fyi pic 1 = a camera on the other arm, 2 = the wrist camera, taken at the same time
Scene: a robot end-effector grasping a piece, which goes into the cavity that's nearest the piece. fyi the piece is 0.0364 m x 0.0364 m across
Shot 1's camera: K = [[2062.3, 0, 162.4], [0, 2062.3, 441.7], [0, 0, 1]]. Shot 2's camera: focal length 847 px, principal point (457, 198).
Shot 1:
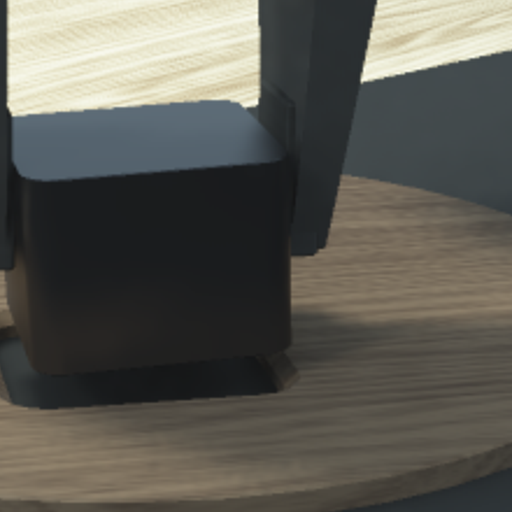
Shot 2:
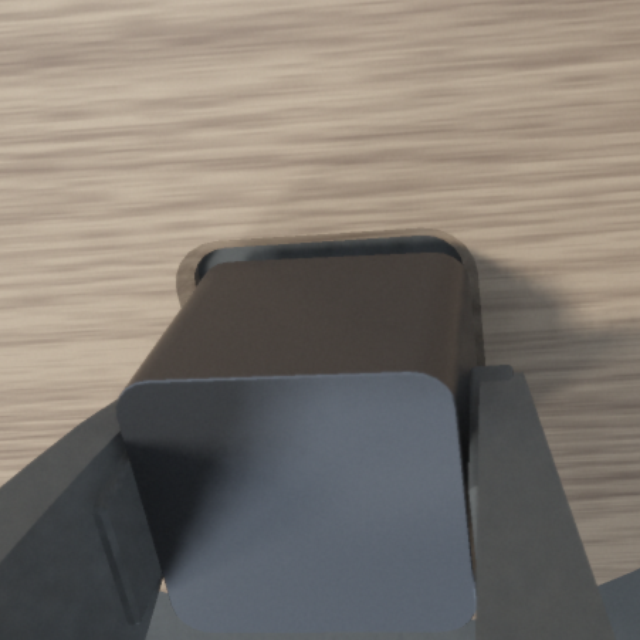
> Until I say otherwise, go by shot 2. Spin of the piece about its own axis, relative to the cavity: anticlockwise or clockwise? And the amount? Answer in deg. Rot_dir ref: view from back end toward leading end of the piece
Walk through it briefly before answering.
Across its leading end, its midline runs from (222, 376) to (477, 368)
Matched to the cavity, that would run from (222, 376) to (477, 368)
So it's rolled about 0°
=> 0 degrees

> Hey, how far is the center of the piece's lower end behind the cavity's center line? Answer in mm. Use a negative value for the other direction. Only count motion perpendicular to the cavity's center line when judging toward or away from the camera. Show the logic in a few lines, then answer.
Shot 2: leading end at (348, 372), cavity at (339, 365)
Shot 1: leading end at (144, 322), cavity at (132, 349)
Let g be the gap along the axis, d the offset away from shot 2's camera, and s the offset to the right in shot 2
s ≈ 1.4 mm
In shot 2 it looks 0.6 mm out along the axis: 0.58 g + 0.81 d - 0.01 s = 0.6
In shot 1 it looks 3.8 mm out along the axis: 0.94 g - 0.34 d - 0.06 s = 3.8
Solving: g = 3.5 mm, d = -1.7 mm
=> -1.7

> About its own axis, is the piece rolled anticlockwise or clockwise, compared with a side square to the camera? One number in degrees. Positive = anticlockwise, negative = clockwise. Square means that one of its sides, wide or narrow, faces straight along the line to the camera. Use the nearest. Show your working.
Across its leading end, its midline runs from (222, 376) to (477, 368)
Square to the camera, that would run from (222, 334) to (471, 409)
So it's rolled about 22° anticlockwise
=> 22

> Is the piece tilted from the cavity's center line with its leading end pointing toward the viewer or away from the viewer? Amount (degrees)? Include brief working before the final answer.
Leading end at (348, 372)
20 mm back along its center line: (317, 470)
If it were straight, that would be at (323, 470)
The difference has a component of 1.4 px away from the viewer
At about 6.66 px/mm, that's 1.4 / 6.66 = 0.2 mm
Its back end leans asin(0.2 / 20) = 1° that way, so its leading end points toward the viewer
=> Toward, 1 degree

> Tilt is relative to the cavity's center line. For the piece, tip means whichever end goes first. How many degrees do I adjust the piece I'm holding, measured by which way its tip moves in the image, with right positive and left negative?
-2°

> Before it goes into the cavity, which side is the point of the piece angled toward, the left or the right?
It's angled toward the right.

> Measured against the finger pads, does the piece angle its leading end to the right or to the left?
Right

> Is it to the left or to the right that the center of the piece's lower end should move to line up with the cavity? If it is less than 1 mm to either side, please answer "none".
Left

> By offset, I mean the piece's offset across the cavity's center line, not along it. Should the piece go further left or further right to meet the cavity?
left
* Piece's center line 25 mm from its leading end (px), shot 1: (137, 152)
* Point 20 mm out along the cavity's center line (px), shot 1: (131, 214)
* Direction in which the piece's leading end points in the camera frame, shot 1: [0.04, 0.92, 0.39]
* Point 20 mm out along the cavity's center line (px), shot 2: (314, 459)
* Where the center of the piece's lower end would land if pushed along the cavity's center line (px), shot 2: (351, 358)
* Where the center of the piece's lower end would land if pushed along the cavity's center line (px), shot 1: (144, 345)
